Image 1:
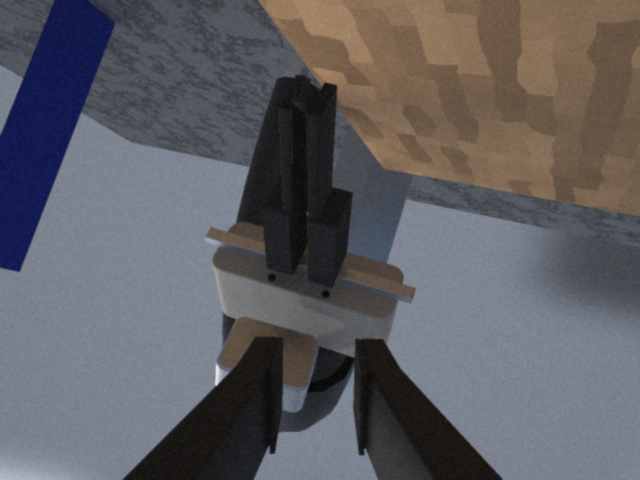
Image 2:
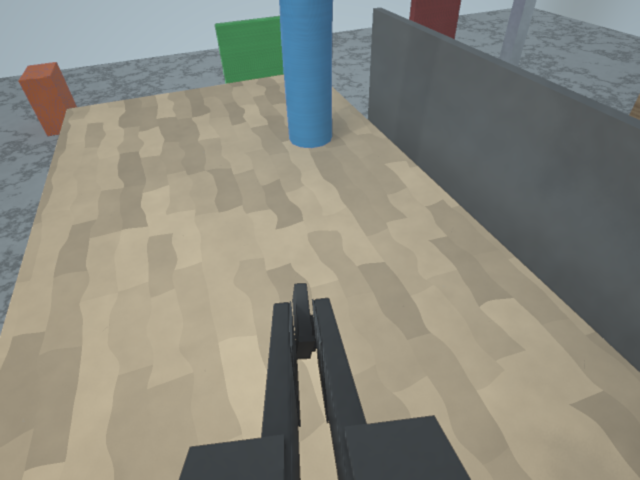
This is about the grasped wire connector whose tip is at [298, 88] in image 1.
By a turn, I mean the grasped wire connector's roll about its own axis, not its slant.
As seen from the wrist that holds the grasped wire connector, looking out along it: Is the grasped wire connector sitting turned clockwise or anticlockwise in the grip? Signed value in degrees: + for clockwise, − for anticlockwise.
+8.1

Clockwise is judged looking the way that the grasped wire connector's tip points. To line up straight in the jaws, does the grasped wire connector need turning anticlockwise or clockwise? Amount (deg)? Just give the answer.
8.1° anticlockwise

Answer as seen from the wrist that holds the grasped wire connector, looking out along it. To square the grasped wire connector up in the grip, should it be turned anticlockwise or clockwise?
Anticlockwise

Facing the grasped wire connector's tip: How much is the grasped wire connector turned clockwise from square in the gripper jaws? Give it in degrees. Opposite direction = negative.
-8.1
